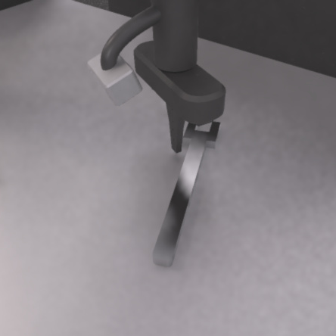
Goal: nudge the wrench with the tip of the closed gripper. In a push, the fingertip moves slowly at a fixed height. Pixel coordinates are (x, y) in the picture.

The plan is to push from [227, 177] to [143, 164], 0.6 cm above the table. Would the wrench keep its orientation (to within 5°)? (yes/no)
no
